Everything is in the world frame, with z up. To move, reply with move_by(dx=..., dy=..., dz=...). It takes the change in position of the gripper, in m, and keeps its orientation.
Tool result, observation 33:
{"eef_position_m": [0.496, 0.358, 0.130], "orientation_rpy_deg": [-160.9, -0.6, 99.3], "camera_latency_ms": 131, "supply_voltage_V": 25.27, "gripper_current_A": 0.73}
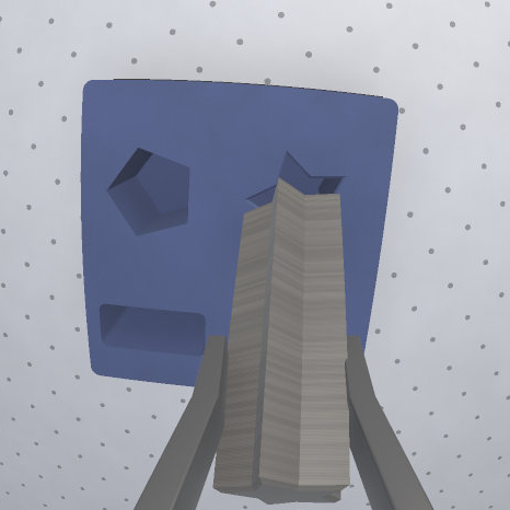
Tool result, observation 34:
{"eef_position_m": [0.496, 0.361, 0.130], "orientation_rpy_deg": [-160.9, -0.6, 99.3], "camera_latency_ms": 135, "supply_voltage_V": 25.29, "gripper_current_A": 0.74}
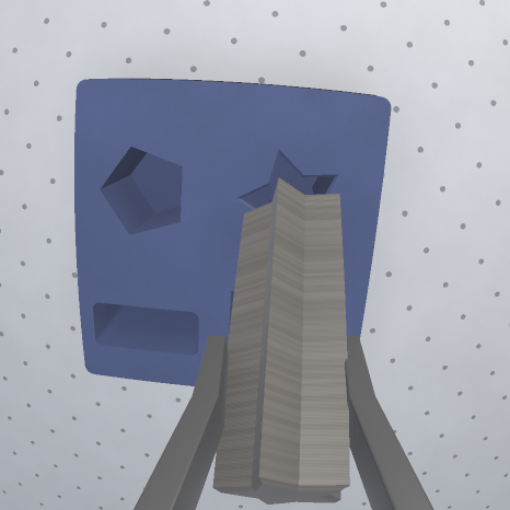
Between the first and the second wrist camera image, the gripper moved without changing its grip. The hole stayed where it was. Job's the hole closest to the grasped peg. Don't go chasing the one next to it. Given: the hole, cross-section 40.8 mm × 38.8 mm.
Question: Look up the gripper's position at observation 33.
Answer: [0.496, 0.358, 0.130]
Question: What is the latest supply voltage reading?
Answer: 25.29 V
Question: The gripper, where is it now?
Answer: [0.496, 0.361, 0.130]
